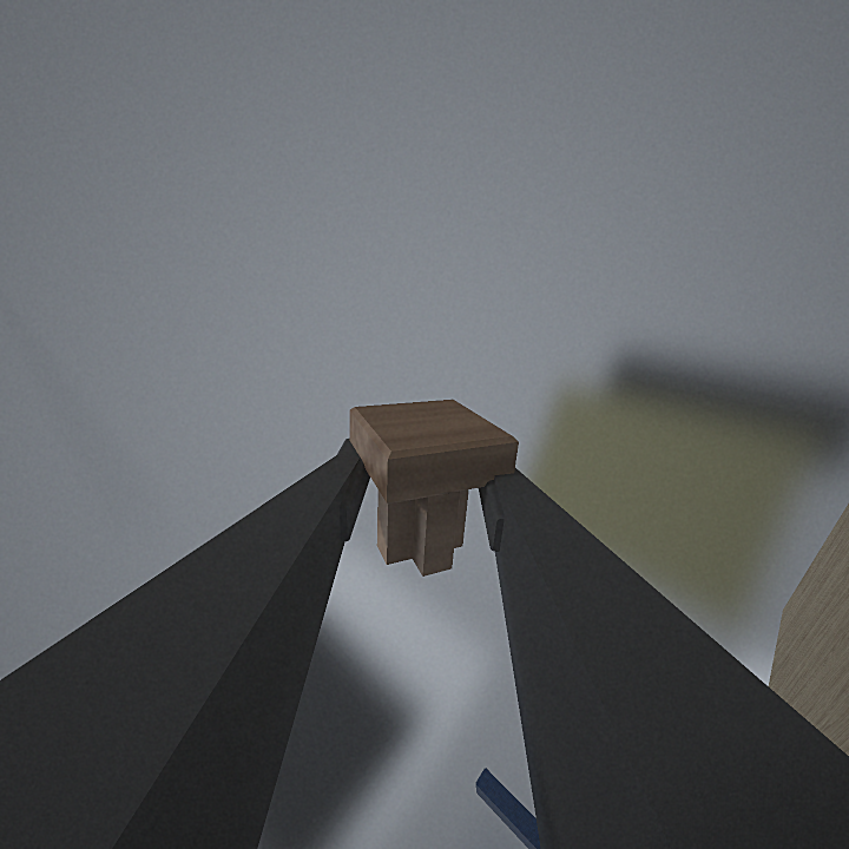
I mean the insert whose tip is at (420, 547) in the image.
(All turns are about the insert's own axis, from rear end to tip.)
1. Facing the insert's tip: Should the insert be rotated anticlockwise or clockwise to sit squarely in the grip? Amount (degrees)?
Anticlockwise, 25 degrees
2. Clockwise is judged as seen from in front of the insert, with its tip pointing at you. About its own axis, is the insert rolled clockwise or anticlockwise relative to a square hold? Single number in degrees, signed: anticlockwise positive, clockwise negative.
-25
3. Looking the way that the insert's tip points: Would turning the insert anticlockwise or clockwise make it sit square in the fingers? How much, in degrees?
Clockwise, 25 degrees
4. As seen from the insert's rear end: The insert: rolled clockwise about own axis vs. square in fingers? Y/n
No
